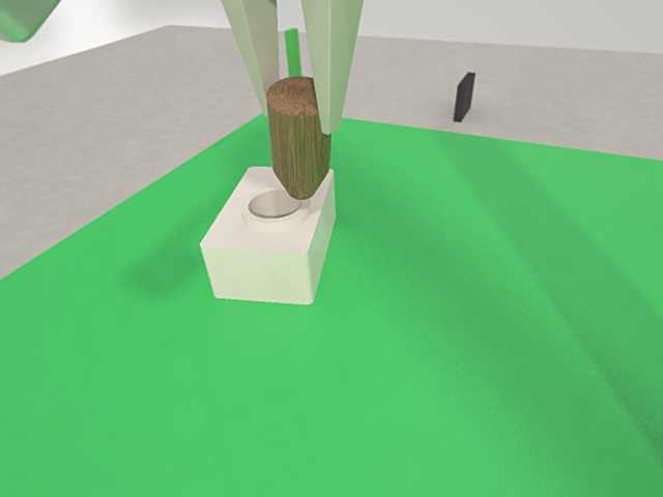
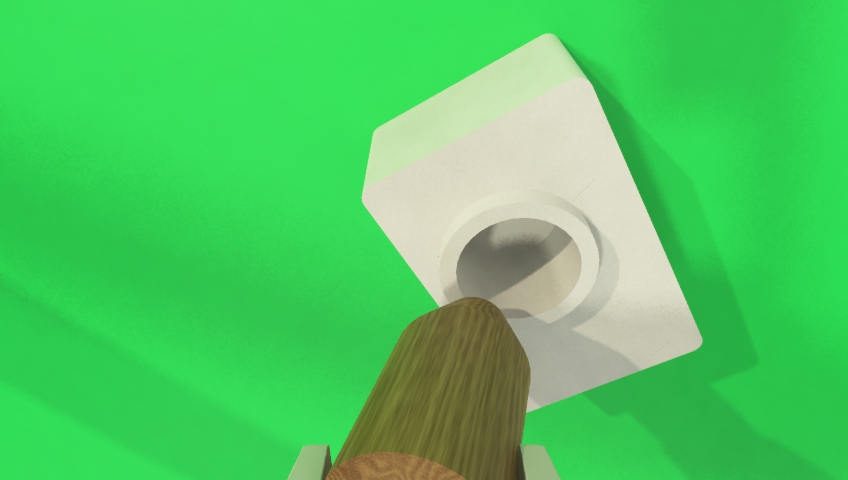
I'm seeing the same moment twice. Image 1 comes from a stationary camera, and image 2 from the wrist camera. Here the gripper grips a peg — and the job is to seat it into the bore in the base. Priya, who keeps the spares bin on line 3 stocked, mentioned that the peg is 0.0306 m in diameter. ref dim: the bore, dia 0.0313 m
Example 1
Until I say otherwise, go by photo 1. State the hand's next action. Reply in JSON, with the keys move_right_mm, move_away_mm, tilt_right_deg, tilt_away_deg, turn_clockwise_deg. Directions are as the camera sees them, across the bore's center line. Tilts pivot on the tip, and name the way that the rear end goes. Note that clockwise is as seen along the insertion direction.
{"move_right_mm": -15.7, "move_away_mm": 0.4, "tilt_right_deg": -3, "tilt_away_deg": 17, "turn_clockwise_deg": 0}
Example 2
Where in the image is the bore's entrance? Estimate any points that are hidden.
[275, 203]
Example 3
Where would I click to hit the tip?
[301, 189]
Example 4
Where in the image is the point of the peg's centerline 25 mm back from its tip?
[301, 155]
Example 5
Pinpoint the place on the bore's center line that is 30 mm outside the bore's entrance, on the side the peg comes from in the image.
[268, 155]
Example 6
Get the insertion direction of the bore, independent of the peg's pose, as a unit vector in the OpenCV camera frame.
[0.05, 0.79, 0.61]
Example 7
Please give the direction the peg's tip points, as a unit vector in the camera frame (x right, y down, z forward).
[-0.04, 0.59, 0.80]
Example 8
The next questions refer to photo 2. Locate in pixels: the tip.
[474, 325]
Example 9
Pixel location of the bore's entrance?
[518, 271]
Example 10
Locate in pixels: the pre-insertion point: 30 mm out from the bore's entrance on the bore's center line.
[538, 357]
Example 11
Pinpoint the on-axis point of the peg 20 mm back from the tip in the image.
[459, 373]
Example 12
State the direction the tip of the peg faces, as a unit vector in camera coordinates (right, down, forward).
[0.25, -0.39, 0.89]
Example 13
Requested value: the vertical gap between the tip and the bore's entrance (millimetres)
7.6
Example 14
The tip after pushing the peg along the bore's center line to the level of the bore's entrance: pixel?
[472, 305]
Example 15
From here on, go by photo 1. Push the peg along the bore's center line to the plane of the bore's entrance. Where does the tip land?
[302, 200]
